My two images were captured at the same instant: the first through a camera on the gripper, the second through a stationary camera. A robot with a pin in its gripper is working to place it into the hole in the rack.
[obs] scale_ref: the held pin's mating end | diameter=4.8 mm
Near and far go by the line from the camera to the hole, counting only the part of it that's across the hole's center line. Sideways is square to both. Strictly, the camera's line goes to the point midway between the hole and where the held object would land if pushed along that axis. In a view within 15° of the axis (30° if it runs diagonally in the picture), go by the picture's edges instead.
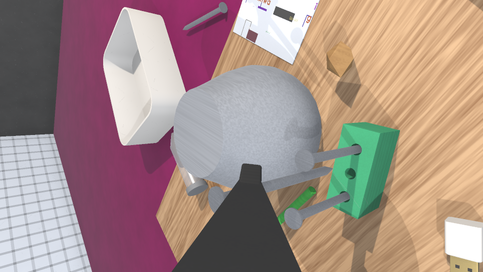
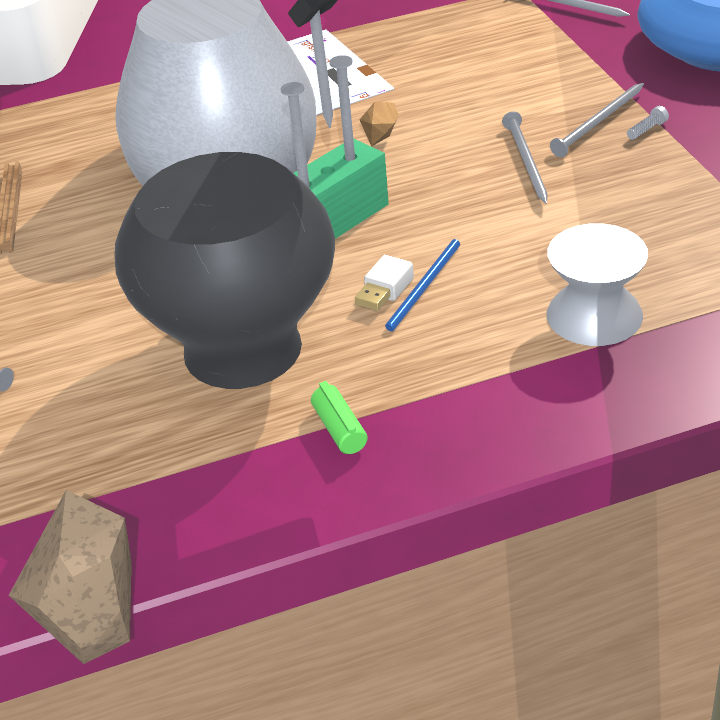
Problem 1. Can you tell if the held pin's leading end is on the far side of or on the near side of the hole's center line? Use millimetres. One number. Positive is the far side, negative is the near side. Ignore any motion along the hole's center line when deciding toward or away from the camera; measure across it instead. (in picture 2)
5
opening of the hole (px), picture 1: (350, 173)
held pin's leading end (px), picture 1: (332, 168)
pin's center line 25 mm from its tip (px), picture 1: (304, 176)
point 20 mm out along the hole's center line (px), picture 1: (332, 179)
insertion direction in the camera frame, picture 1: [0.74, -0.07, 0.67]
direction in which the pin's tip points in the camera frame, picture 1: [0.76, -0.08, 0.65]
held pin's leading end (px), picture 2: (329, 128)
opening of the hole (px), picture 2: (327, 170)
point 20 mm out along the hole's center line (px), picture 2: (323, 134)
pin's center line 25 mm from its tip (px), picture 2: (323, 81)
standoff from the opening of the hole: 20 mm
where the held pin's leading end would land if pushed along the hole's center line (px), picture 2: (333, 164)
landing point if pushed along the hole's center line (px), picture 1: (349, 163)
